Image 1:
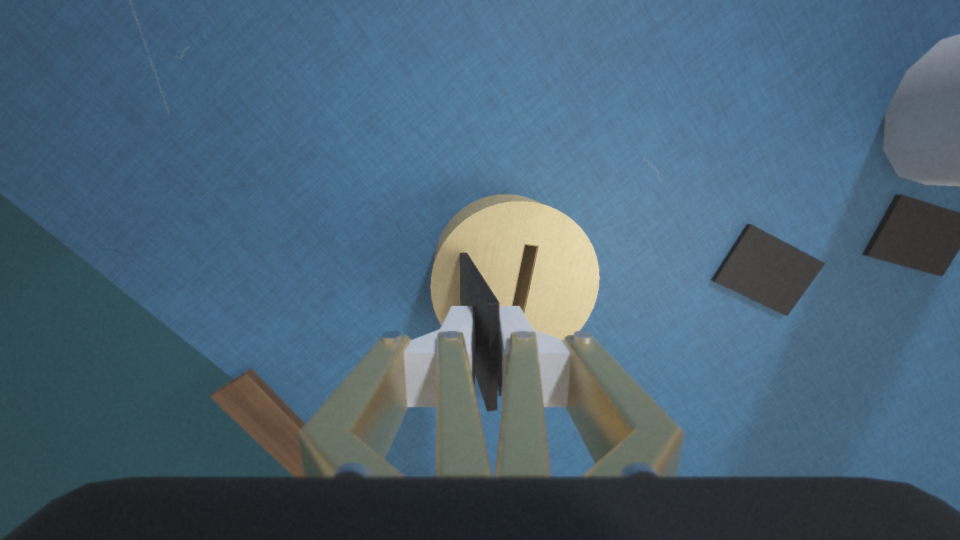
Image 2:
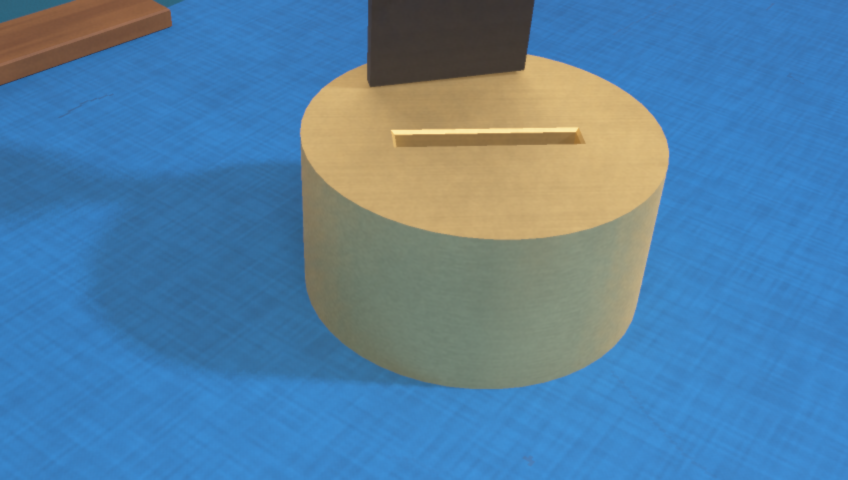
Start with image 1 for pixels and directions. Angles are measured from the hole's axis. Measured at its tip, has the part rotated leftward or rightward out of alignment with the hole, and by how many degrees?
Leftward, 6°

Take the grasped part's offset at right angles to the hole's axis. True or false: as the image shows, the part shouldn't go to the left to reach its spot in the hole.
True

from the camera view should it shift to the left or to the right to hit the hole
to the right

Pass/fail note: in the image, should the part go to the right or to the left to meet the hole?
To the right

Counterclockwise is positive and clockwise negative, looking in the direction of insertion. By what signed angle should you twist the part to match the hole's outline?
-9°

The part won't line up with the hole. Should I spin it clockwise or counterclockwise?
Spin it 9° clockwise.

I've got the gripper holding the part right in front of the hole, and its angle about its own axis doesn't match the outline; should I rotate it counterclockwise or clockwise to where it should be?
Rotate it 9° clockwise.

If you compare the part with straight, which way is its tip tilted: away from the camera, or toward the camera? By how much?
Toward the camera, 3 degrees

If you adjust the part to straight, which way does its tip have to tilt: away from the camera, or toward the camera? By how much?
Away from the camera, 3 degrees

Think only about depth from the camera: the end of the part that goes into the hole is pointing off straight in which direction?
Toward the camera
